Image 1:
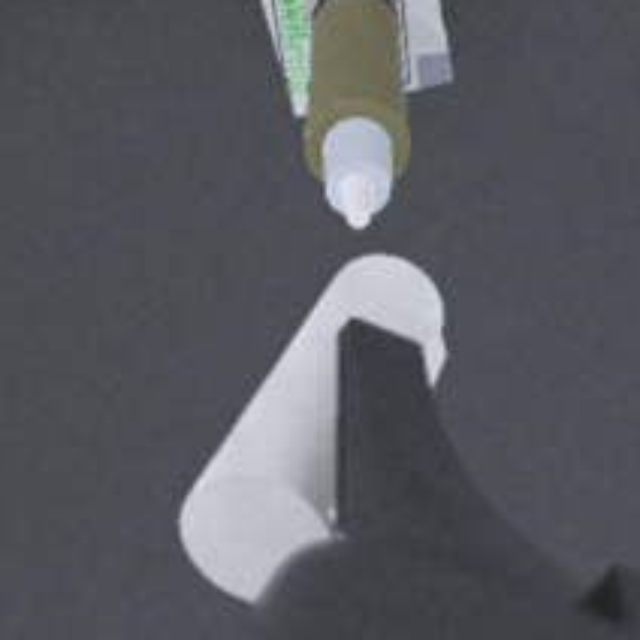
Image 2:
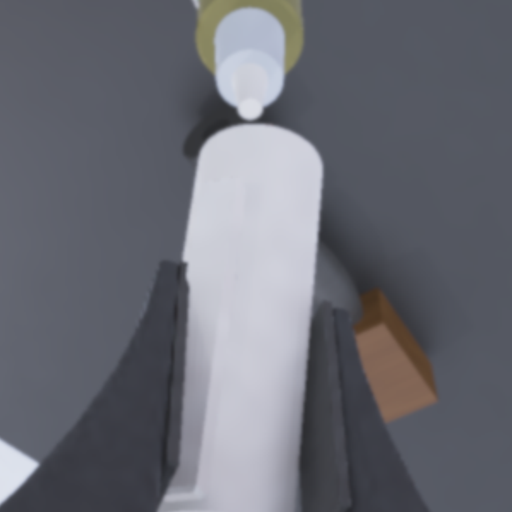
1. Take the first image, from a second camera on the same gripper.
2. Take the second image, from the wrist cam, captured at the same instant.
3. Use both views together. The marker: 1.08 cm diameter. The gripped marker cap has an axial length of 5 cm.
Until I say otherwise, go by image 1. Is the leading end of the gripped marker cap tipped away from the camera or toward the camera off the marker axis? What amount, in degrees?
Away, 9°
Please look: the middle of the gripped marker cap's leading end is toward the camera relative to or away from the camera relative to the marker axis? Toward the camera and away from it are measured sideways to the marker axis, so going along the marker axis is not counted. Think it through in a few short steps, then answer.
Image 1: leading end at [385, 308], marker at [358, 217]
Image 2: leading end at [260, 165], marker at [250, 108]
Let g be the gap along the axis, d the offset away from image 1's camera, and s the offset to the right in image 1
s ≈ 3.3 mm
In image 1 it looks 11.9 mm out along the axis: 0.51 g + 0.86 d - 0.02 s = 11.9
In image 2 it looks 1.3 mm across the axis (right is positive): 0.99 d - 0.15 s = 1.3
Solving: g = 20.4 mm, d = 1.8 mm
So: Away
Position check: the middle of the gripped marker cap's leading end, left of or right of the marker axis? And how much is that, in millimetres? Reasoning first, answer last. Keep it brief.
Leading end at [385, 308], marker at [358, 217]
Gap along the axis ≈ 20.3 mm
Pushed straight on, it lands at [381, 227]
Its miss has a component of 22.9 px right
Scale that way ≈ 6.91 px/mm
Offset = 22.9 / 6.91 = 3.3 mm
So: Right, 3.3 mm
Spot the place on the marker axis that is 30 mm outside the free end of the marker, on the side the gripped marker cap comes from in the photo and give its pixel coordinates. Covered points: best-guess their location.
[360, 342]
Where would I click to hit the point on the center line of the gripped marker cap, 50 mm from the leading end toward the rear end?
[256, 539]
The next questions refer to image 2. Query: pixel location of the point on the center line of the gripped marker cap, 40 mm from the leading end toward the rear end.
[226, 450]
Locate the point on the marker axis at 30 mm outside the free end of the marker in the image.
[251, 233]
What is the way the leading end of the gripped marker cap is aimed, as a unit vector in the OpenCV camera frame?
[0.10, -0.82, 0.56]
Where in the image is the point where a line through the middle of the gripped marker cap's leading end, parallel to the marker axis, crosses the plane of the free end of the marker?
[259, 86]
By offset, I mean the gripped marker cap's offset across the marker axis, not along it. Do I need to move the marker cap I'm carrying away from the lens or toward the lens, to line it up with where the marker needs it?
I need to move it away from the lens.
